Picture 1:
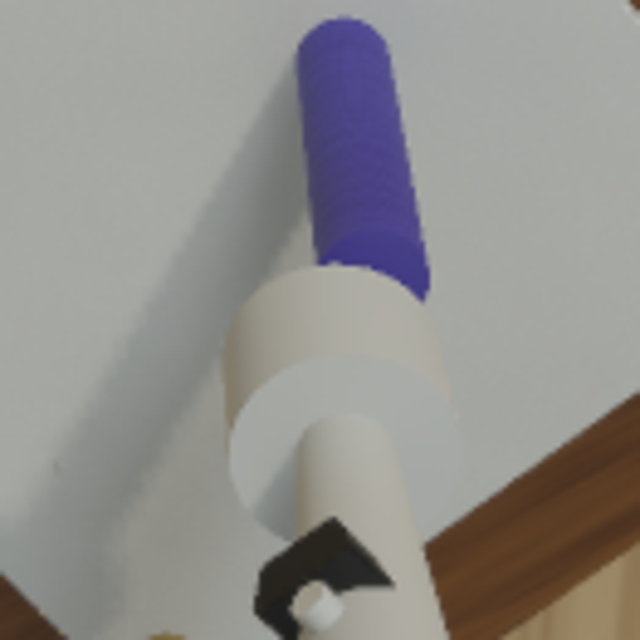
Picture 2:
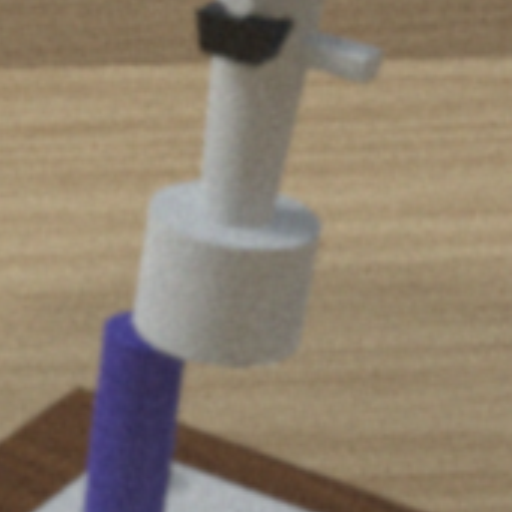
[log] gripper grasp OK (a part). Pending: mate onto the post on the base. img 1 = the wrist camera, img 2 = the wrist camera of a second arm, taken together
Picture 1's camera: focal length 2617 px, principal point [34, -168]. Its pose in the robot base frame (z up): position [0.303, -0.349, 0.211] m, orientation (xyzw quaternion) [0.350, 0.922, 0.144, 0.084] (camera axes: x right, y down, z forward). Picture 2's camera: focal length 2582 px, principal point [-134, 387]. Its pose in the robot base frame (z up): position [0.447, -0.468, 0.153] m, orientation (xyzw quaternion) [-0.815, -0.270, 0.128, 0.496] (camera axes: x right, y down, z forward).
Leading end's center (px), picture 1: [331, 359]
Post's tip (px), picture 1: [373, 280]
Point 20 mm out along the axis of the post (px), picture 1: [395, 433]
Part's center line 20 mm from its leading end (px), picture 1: [355, 528]
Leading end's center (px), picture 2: [216, 331]
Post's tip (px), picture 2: [146, 330]
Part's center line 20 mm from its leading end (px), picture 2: [249, 130]
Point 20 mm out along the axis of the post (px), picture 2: [171, 132]
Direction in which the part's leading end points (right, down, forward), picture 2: [-0.08, 0.89, 0.45]
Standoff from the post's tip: 0.9 mm
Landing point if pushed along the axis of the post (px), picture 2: [215, 340]
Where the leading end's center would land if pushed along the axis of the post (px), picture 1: [330, 352]
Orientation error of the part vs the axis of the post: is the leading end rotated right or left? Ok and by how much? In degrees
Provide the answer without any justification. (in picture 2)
1° left
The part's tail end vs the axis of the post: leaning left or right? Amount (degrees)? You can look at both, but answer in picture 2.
1° right
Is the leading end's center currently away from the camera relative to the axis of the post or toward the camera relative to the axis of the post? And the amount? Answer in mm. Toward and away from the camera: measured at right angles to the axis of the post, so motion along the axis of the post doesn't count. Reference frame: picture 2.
0.3 mm toward
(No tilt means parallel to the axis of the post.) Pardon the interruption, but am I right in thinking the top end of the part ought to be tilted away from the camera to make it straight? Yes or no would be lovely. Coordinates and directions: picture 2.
No
